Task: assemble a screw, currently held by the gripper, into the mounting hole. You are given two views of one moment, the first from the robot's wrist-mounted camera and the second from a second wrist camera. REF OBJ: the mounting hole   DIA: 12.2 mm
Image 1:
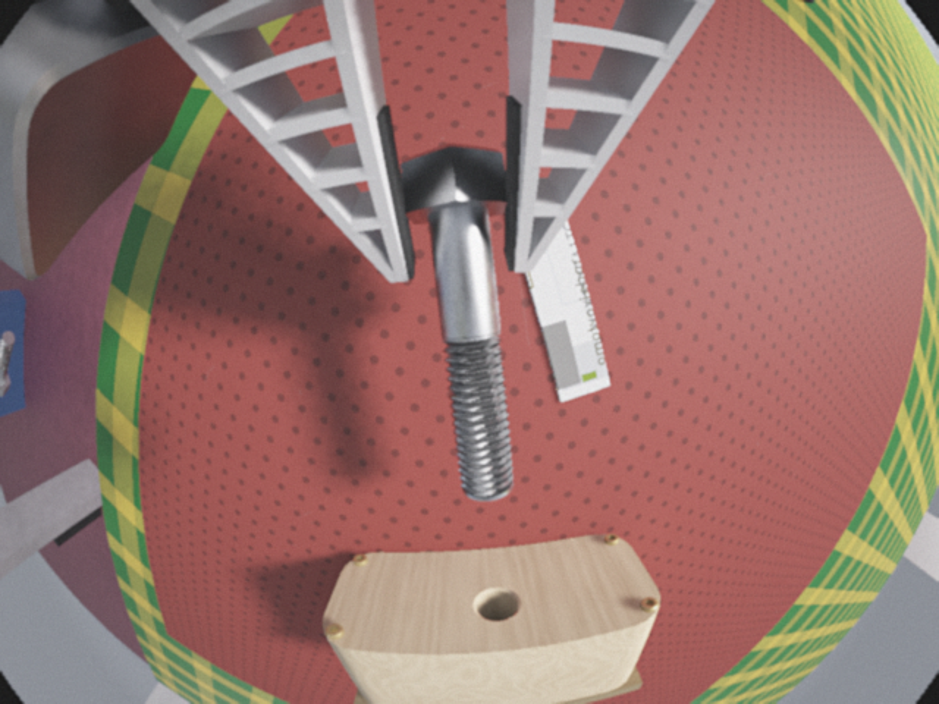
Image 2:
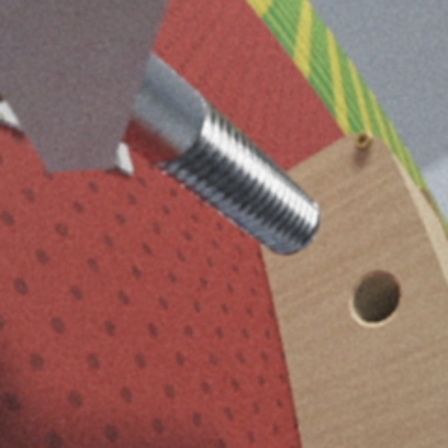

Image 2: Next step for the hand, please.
Tilt the screw's rear end 2 deg left, pivoting on its tip. Shift the screw 0.6 mm left and 0.6 mm up in the image. Then slide it straight in.
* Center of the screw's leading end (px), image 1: [487, 487]
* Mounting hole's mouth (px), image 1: [497, 604]
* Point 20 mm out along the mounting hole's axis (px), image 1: [494, 556]
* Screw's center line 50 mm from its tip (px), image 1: [462, 256]
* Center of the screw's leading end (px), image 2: [291, 225]
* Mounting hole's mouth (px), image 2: [374, 297]
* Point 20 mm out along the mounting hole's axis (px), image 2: [339, 267]
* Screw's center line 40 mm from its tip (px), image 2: [144, 105]
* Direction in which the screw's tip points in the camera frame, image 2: [0.70, 0.37, 0.61]
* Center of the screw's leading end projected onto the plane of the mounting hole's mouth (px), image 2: [377, 299]
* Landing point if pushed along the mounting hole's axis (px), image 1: [495, 605]
